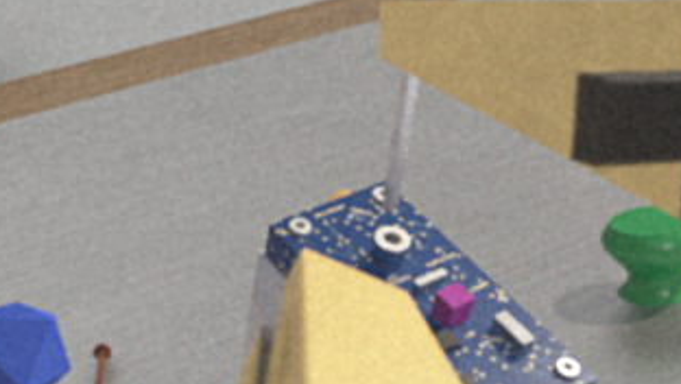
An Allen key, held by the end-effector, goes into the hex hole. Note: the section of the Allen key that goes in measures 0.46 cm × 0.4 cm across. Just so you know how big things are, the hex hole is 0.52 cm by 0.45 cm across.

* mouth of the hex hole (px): [392, 238]
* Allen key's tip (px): [390, 206]
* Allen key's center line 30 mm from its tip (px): [404, 109]
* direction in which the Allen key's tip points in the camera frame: [-0.07, 0.70, 0.71]
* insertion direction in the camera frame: [-0.15, 0.73, 0.67]

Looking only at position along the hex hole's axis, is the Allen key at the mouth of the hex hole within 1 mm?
no
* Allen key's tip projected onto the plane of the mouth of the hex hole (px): [380, 243]

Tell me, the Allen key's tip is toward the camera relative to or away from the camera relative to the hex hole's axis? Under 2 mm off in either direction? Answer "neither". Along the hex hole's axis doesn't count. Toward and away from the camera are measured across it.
toward

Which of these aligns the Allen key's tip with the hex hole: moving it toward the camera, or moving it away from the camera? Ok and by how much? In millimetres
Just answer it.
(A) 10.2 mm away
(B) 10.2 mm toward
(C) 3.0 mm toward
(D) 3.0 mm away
D

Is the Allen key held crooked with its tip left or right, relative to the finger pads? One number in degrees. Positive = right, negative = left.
+10

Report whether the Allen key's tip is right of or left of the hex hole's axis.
left

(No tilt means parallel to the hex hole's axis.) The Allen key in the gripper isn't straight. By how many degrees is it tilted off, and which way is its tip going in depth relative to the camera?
4°, tip away from the camera

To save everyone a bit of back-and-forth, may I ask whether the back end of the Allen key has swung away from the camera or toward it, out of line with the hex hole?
Toward

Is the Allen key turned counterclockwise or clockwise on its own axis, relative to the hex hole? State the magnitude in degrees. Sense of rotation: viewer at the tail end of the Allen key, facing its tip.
Can't tell exactly from this view: probably between 27° clockwise and 16° counterclockwise. A closer look or another angle would help.
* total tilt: 6°
